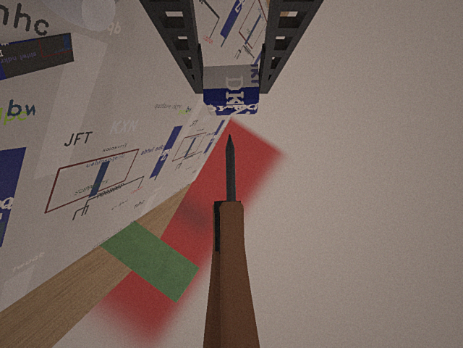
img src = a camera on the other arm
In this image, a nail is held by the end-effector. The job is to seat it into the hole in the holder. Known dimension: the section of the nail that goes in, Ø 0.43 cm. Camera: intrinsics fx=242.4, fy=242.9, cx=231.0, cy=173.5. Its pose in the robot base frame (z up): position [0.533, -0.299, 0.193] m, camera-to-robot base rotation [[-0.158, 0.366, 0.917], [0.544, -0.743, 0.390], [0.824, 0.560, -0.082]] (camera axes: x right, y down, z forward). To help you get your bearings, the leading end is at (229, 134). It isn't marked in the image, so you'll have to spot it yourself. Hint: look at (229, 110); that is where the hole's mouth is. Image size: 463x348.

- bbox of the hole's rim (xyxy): [224, 108, 234, 111]
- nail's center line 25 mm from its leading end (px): (230, 190)
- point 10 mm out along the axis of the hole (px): (229, 132)
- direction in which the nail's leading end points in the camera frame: [-0.02, -1.00, 0.04]
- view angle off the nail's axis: 78°
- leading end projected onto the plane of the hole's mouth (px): (229, 110)
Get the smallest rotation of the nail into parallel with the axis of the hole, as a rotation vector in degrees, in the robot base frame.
[0, 0, 0]
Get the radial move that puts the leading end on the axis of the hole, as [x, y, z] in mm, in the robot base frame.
[0.0, 0.0, 0.0]
